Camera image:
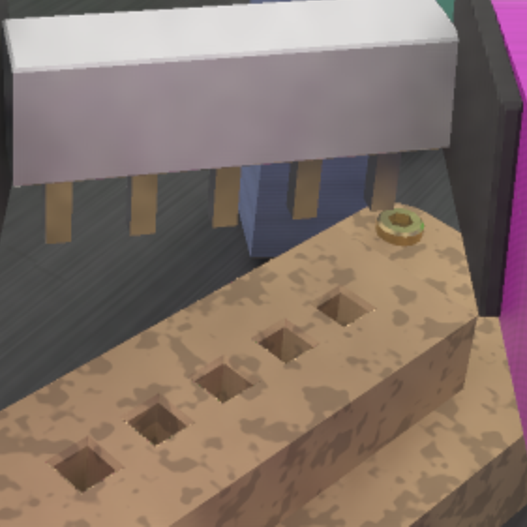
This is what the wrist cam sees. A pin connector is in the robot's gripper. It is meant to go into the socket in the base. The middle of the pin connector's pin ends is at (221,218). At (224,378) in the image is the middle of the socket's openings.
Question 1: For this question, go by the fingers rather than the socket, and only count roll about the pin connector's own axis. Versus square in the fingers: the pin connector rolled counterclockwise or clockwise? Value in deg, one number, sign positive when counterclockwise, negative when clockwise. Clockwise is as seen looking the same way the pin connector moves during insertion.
14
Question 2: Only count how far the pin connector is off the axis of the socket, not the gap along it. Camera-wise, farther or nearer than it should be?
Farther
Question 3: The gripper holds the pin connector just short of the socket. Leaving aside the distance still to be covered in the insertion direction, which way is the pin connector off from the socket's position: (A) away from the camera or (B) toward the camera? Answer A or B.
A
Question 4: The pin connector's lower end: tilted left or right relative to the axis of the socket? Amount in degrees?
1 deg right
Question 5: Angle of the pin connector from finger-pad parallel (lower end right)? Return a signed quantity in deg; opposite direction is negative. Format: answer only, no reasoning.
-4
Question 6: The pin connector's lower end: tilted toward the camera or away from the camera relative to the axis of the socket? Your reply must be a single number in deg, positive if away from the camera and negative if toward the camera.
1
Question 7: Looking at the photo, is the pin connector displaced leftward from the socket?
Yes
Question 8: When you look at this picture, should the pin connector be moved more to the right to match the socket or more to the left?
right
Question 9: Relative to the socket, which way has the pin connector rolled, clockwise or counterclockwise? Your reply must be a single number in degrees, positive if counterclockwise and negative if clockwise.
-31
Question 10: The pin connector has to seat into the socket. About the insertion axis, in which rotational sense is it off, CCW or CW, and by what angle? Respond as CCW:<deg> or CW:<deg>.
CW:31
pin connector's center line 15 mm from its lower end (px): (231,87)
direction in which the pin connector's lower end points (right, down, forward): [-0.06, 0.89, 0.45]
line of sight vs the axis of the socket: 49 deg
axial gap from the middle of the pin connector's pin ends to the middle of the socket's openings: 6 mm
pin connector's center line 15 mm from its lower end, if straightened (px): (235,85)
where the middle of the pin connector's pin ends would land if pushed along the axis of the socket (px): (217,266)
